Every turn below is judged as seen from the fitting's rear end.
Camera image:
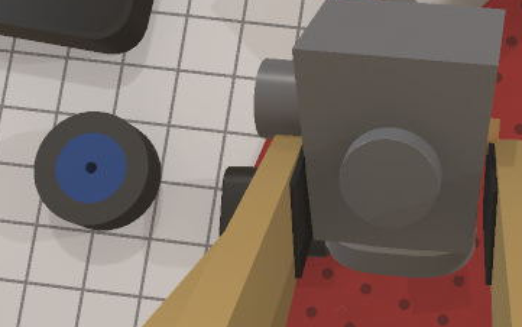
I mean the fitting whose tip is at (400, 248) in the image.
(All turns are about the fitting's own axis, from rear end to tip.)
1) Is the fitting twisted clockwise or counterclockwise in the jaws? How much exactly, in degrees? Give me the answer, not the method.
4 degrees clockwise
